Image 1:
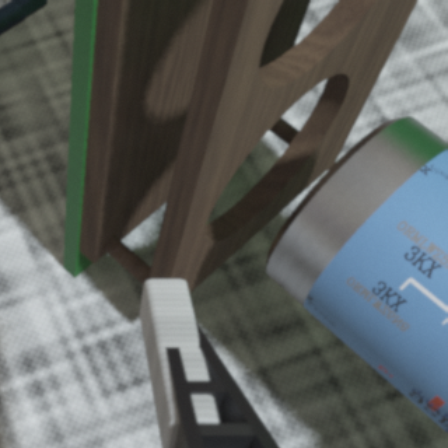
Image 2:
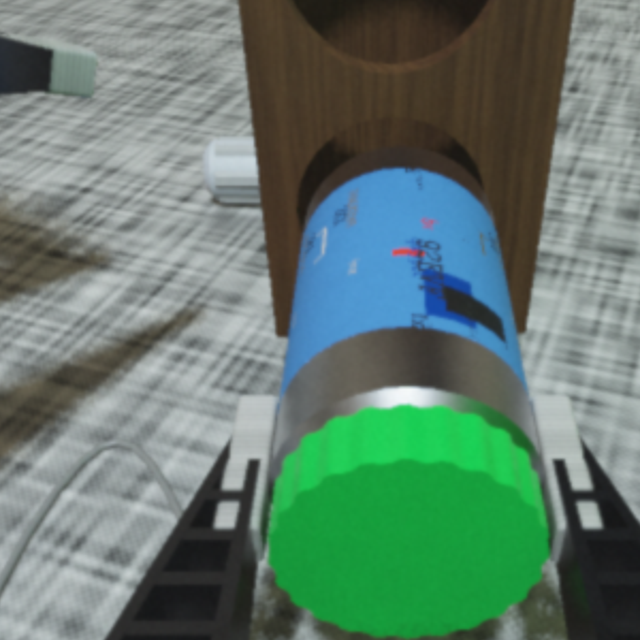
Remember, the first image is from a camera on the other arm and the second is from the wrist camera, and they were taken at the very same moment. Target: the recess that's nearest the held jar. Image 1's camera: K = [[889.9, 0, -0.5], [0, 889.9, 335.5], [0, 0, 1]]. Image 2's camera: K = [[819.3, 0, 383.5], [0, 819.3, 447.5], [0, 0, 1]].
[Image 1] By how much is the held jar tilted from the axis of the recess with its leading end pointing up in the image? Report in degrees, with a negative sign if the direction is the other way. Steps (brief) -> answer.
Leading end at [332, 194]
20 mm back along its center line: [401, 250]
If it were straight, that would be at [402, 248]
The difference has a component of 2.1 px down in the image
At about 4.69 px/mm, that's 2.1 / 4.69 = 0.4 mm
Its back end leans asin(0.4 / 20) = 1° that way, so its leading end points up in the image
=> 1
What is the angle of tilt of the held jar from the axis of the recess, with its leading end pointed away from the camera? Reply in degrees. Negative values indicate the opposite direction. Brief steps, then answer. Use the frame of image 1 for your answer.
If it were straight, the held jar would be seen about 80° from end-on
It's seen about 79° from end-on
Its back end leans 80 - 79 = 1° closer to the camera, so its leading end points farther from the camera
=> 1
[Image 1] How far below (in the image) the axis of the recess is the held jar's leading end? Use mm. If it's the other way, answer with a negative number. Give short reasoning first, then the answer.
Leading end at [332, 194], recess at [276, 163]
Gap along the axis ≈ 15.4 mm
Pushed straight in, it lands at [281, 155]
Its miss has a component of 9.2 px up in the image
Scale that way ≈ 4.4 px/mm
Offset = 9.2 / 4.4 = 2.1 mm
=> -2.1
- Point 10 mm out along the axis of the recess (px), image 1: [308, 188]
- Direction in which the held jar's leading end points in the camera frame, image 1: [-0.64, -0.68, 0.35]
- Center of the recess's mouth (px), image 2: [391, 210]
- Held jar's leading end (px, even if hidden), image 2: [399, 234]
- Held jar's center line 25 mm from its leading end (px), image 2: [400, 290]
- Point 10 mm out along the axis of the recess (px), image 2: [392, 230]
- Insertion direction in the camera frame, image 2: [-0.04, -0.70, 0.71]
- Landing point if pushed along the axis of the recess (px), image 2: [396, 204]
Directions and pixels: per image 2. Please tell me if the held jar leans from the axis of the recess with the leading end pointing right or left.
Right
